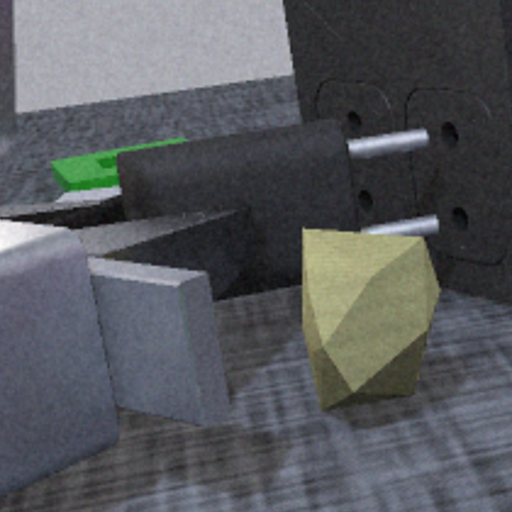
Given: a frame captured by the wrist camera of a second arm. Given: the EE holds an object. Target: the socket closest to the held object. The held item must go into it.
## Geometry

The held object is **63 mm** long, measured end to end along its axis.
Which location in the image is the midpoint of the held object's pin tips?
x=432, y=181
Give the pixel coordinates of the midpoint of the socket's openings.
x=455, y=177
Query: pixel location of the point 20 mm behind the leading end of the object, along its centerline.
x=341, y=197
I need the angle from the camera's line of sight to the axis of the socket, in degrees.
53
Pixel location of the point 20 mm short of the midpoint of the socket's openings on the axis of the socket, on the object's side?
x=381, y=199
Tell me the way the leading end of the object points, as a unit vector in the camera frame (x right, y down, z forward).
[0.93, -0.19, 0.32]
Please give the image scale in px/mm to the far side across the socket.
2.8
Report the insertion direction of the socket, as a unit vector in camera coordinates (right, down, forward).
[0.73, -0.27, 0.63]
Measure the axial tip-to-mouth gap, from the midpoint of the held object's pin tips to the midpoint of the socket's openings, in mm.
6.9
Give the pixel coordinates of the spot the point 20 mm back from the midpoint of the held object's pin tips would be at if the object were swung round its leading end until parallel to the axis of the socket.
x=356, y=204
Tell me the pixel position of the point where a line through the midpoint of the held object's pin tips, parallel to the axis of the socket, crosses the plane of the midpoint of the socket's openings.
x=457, y=174
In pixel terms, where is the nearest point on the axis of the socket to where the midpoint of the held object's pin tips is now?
x=430, y=184
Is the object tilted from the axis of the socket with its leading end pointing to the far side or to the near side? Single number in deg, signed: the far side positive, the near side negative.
-21
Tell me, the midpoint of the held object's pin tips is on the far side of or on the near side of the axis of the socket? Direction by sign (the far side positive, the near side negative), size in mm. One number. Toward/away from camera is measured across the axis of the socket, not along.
-1.1
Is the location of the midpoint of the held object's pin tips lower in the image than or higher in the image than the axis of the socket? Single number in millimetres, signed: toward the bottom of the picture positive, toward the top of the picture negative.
-0.5
